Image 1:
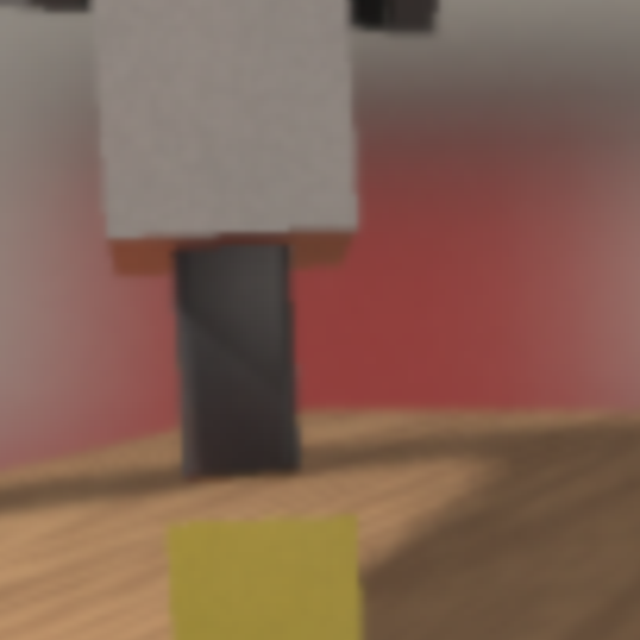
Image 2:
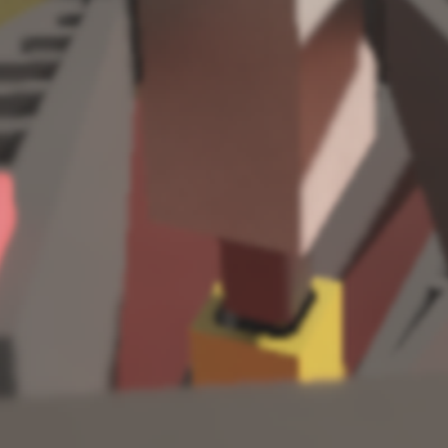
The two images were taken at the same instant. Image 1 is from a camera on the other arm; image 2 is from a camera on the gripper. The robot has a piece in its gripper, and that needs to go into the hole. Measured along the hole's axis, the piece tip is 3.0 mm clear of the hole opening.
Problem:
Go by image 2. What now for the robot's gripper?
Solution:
Shift the piece 2.0 mm farther from the camera. Then slide it straight in.

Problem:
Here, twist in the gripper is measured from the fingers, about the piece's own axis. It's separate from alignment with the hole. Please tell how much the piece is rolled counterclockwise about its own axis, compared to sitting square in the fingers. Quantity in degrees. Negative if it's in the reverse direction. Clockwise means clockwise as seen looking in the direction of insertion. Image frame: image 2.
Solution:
-25

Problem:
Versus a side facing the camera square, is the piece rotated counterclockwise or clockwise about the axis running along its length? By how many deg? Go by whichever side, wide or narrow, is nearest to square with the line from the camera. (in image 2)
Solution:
22° clockwise
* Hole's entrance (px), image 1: (259, 522)
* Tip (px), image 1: (241, 478)
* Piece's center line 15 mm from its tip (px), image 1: (230, 251)
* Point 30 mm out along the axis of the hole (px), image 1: (237, 61)
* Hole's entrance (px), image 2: (265, 306)
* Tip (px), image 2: (267, 296)
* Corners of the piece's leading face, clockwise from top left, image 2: (246, 265), (316, 281), (289, 328), (217, 311)
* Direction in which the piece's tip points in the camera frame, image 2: [0.02, 0.85, 0.53]
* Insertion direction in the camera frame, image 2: [0.03, 0.85, 0.53]
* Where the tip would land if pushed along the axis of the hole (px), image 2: (268, 318)
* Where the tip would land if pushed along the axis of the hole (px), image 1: (244, 523)

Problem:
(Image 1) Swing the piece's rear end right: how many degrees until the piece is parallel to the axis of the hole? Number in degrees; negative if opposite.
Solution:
0
